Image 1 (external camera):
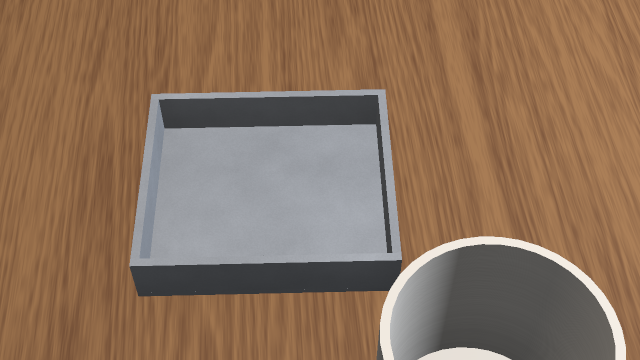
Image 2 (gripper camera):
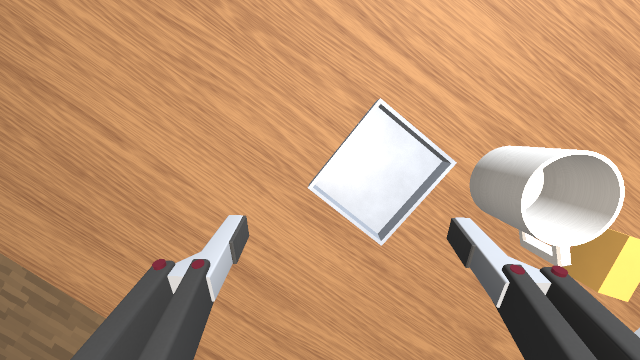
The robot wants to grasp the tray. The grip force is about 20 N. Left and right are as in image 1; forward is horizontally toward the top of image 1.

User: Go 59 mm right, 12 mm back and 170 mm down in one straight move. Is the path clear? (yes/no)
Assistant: no
